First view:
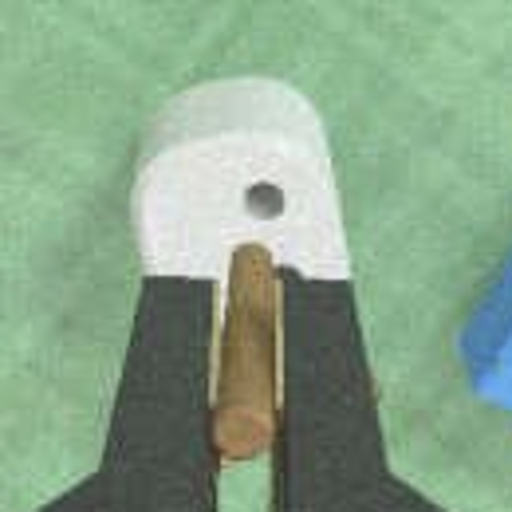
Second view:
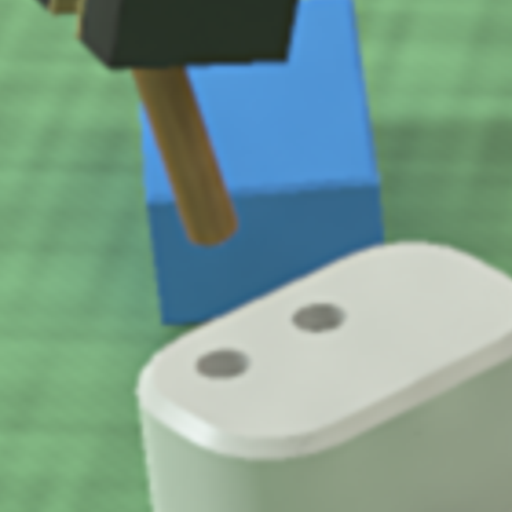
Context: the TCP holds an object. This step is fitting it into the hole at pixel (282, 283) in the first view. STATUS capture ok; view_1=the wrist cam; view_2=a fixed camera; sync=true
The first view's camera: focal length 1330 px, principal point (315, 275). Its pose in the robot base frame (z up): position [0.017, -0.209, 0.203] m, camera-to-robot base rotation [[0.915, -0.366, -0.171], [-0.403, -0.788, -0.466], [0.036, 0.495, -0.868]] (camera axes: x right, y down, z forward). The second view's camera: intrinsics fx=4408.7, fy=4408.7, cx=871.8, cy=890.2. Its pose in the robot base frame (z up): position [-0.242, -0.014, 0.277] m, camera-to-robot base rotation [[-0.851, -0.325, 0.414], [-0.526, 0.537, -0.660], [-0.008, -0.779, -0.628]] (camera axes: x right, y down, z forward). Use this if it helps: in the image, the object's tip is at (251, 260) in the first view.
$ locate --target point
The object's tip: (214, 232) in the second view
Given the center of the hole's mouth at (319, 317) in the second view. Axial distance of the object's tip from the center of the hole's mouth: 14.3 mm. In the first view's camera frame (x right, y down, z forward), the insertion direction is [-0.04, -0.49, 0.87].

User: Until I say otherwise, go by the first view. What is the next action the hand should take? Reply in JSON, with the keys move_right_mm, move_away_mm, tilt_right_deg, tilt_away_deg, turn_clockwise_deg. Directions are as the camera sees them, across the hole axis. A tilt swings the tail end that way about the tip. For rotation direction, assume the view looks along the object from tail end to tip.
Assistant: {"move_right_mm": 3.5, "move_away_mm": 11.0, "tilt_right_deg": 0, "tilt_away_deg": 11, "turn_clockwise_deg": 0}
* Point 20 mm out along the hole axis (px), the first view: (285, 375)
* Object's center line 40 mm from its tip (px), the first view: (244, 418)
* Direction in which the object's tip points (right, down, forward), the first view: [-0.03, -0.32, 0.95]
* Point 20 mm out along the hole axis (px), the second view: (299, 124)
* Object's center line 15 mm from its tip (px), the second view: (167, 93)
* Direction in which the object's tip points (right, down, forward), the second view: [0.16, 0.69, 0.70]
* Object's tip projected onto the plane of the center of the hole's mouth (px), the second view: (230, 371)
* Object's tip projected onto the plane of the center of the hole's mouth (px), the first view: (252, 201)
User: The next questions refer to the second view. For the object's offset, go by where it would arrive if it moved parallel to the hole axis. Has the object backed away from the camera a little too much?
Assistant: No
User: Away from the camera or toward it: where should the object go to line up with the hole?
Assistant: Away from it
